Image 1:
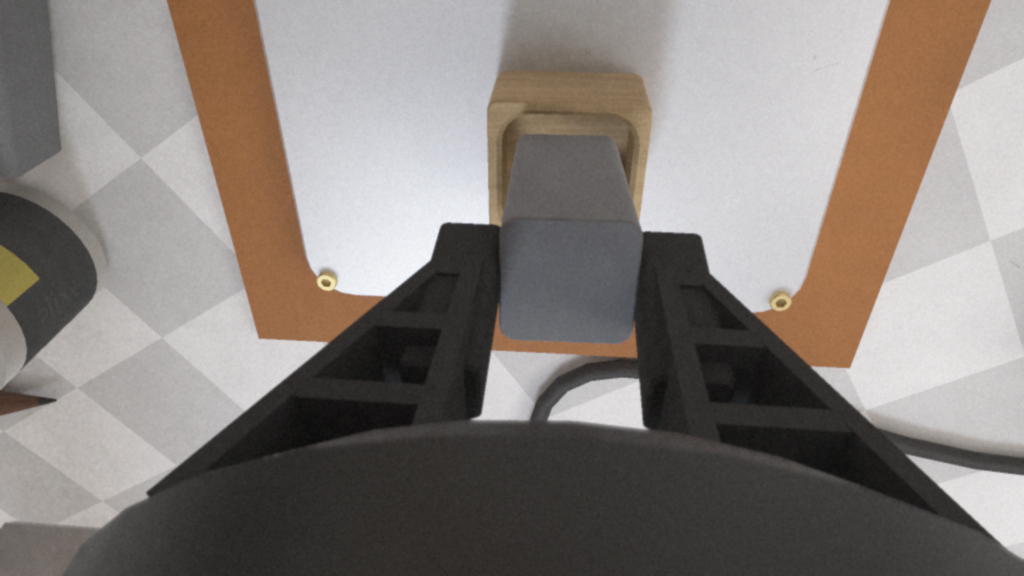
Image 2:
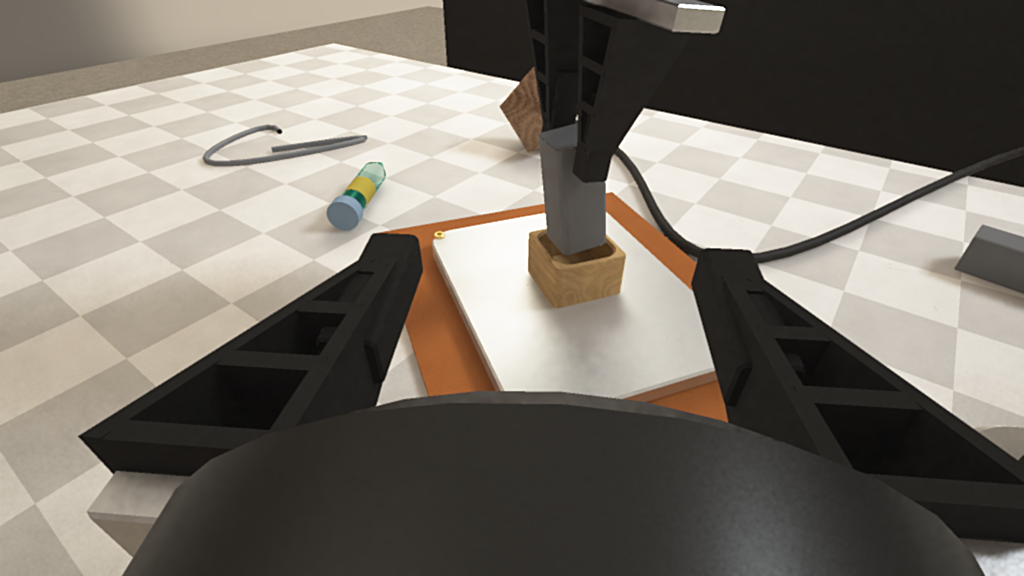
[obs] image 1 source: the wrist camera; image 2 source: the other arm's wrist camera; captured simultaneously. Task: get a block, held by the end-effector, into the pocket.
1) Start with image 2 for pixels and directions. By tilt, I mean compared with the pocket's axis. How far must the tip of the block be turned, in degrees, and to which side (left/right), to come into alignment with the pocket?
7 degrees, left
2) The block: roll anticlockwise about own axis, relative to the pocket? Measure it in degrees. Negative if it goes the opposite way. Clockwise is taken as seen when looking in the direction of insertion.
0
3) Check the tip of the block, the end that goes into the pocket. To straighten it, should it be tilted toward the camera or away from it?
Toward the camera
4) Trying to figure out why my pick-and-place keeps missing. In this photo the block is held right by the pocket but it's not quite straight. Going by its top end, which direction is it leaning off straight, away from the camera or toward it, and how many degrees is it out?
Toward the camera, 3°
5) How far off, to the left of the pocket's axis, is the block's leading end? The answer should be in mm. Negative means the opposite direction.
0.2
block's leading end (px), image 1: (564, 182)
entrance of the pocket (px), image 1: (565, 179)
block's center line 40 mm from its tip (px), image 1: (567, 266)
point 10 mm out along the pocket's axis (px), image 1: (565, 200)
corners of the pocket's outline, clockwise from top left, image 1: (501, 114), (637, 118), (624, 237), (501, 232)
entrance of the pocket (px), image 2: (575, 243)
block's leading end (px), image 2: (575, 238)
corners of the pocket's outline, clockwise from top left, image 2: (535, 233), (589, 223), (619, 253), (560, 265)
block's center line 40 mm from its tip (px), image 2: (571, 151)
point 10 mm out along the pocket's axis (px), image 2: (577, 222)
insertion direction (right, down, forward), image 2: [-0.01, 0.80, 0.60]
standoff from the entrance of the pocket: 2.5 mm
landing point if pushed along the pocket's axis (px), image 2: (575, 243)
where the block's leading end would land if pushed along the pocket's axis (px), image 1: (564, 177)
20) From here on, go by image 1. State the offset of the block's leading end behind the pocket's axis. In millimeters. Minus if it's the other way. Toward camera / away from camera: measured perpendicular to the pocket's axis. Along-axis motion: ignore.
-0.3
